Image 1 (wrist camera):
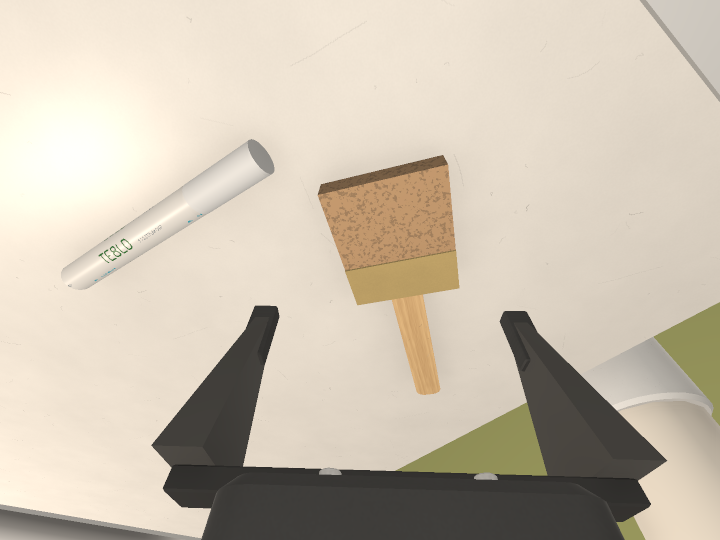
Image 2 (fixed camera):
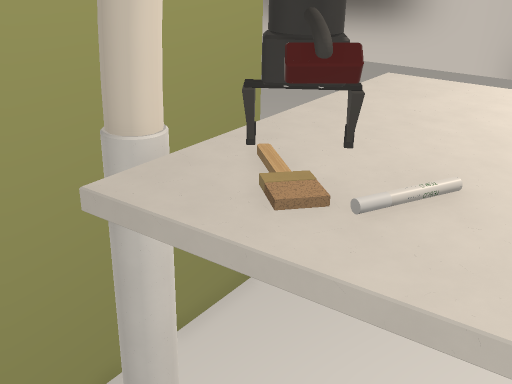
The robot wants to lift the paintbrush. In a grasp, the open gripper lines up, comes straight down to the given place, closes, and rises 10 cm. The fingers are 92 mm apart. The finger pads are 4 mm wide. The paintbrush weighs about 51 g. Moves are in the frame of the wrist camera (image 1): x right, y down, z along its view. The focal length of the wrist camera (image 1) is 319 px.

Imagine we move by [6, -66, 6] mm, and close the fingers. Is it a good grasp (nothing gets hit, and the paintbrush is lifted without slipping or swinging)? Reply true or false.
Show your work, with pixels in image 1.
Open fingertips: [295, 158] and [507, 161]
Their height above the table: 8 mm
Way in: clear.
The fingers overlap it by 4 mm from their tips.
They only catch its edge, so the first finger pushes it aside.
Answer: false

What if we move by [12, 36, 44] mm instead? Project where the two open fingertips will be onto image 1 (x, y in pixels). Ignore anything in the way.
[320, 365] and [487, 369]

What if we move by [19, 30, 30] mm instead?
[331, 363] and [512, 367]

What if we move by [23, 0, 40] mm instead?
[340, 301] and [511, 305]
